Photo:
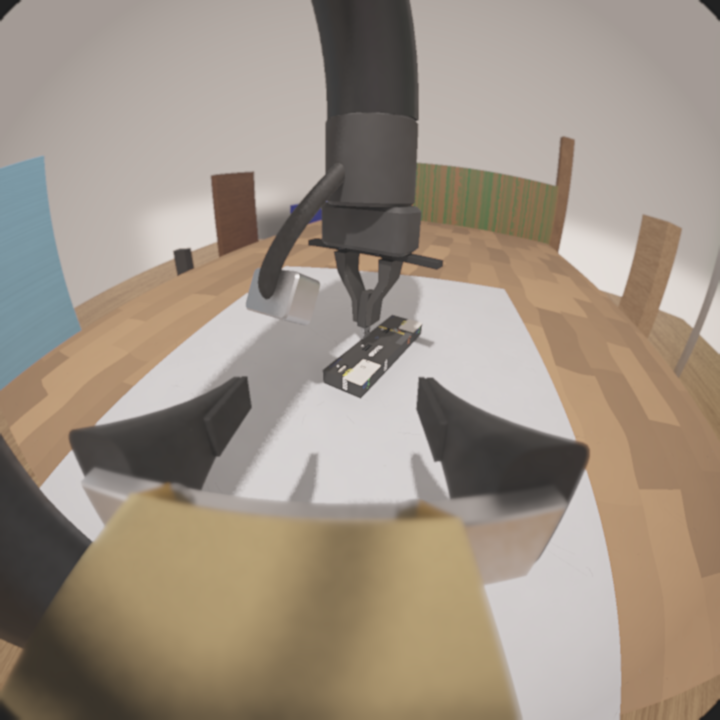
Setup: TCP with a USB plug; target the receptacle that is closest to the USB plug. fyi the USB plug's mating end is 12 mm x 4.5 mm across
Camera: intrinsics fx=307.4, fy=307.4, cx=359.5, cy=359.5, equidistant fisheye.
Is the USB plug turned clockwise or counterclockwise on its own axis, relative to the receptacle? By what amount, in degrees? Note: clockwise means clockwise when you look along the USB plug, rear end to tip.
Can't tell exactly from this view: somewhere between 17° clockwise and 19° counterclockwise. A closer look or another angle would help.
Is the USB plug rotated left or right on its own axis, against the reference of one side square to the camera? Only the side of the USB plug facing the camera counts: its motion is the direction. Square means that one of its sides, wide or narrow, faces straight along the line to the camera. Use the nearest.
left
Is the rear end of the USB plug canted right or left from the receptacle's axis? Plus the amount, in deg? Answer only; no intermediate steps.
5° right
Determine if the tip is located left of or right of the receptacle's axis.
left
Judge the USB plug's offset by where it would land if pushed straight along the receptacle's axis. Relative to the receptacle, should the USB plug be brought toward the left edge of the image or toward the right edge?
It should be brought toward the right edge.
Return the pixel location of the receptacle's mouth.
[367, 347]
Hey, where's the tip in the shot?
[364, 336]
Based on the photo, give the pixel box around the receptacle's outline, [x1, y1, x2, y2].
[361, 344, 372, 351]
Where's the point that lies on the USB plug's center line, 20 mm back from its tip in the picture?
[366, 317]
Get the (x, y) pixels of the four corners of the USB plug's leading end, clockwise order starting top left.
[358, 337], [365, 334], [369, 335], [362, 339]
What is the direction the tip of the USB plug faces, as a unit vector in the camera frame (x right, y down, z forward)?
[-0.10, 0.87, 0.48]
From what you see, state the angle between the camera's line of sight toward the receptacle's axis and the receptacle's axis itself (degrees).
59
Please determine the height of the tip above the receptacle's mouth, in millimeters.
11
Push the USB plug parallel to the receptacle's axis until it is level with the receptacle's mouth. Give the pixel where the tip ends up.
[364, 346]
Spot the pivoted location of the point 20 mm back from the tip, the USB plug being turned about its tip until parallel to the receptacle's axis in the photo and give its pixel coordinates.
[364, 317]
